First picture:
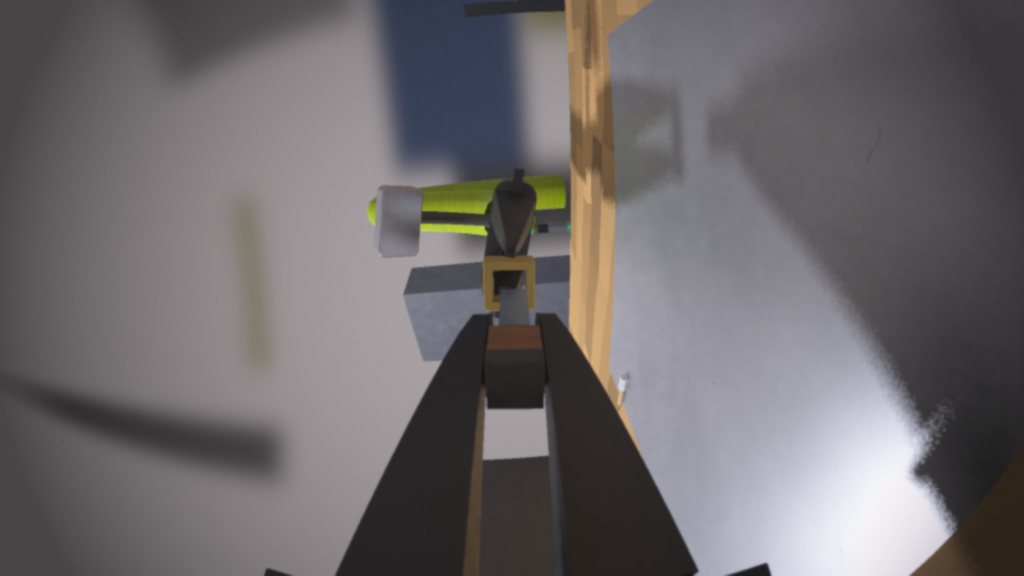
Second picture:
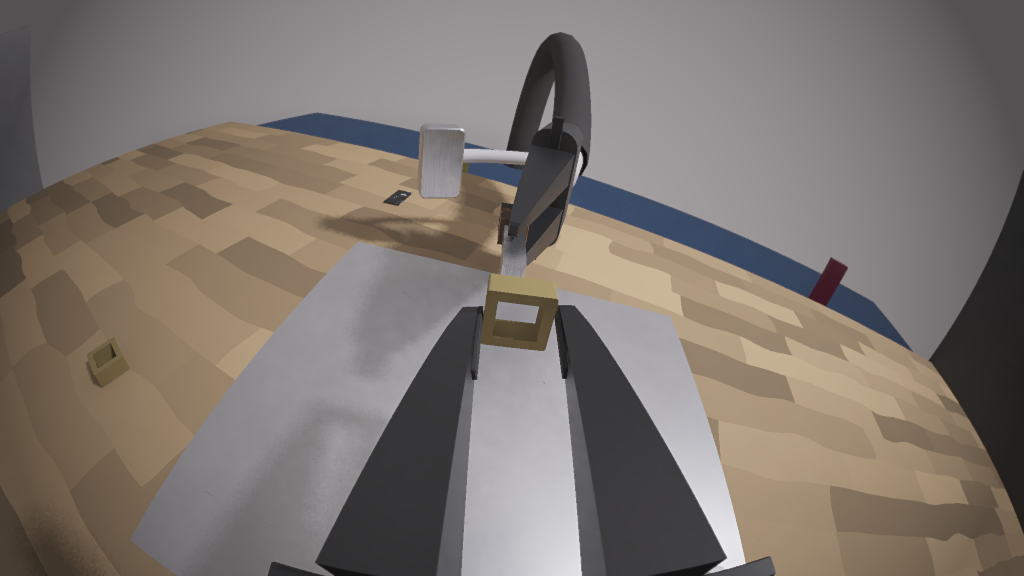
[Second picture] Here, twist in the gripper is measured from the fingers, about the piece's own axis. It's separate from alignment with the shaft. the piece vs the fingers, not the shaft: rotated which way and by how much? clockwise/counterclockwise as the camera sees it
clockwise, 10°

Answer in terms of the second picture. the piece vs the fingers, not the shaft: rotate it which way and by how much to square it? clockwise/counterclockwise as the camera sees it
counterclockwise, 10°

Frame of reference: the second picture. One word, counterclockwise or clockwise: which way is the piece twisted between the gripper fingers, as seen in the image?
clockwise

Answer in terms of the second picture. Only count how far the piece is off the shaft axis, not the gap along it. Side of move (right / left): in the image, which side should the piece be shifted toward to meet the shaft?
Left

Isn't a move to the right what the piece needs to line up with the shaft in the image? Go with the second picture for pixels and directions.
No

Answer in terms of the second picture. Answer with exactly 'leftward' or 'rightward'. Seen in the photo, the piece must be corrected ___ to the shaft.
leftward

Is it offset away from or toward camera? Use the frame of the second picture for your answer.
Toward

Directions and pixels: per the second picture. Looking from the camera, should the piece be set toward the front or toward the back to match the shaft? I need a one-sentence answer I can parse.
It should be set toward the back.
